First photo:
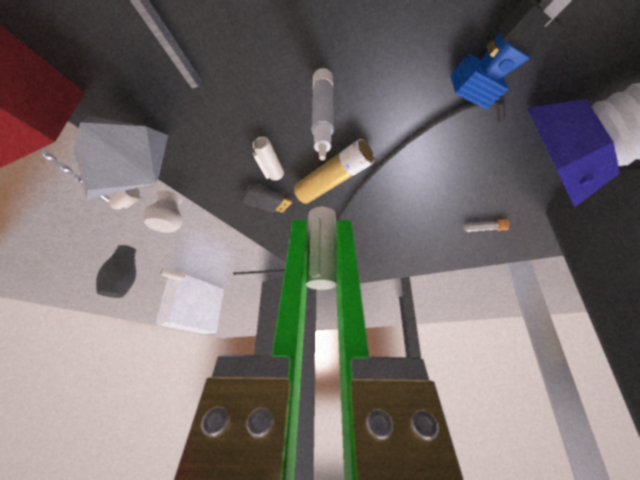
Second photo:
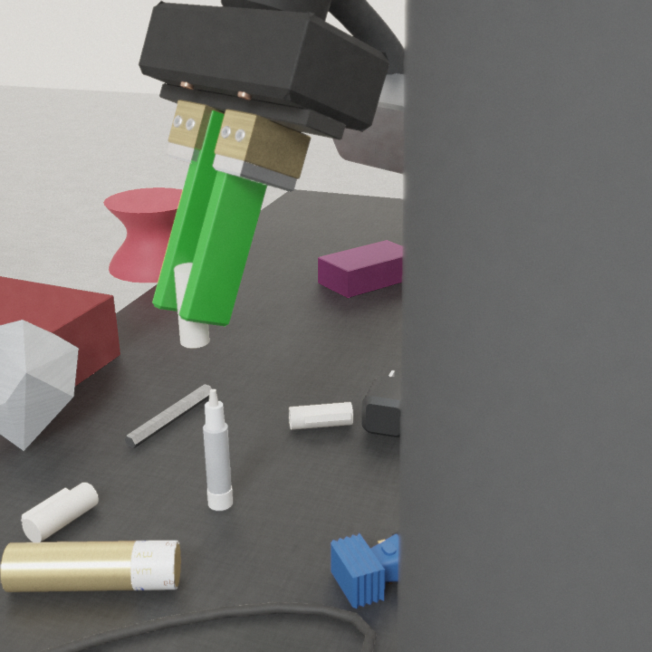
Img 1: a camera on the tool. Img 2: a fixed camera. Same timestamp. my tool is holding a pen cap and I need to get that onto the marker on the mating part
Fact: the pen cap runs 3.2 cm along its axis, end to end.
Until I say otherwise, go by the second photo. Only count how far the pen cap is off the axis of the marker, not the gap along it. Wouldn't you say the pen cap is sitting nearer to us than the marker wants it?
Yes
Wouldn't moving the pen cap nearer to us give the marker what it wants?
No
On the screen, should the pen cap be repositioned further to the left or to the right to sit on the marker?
It should be repositioned further to the right.
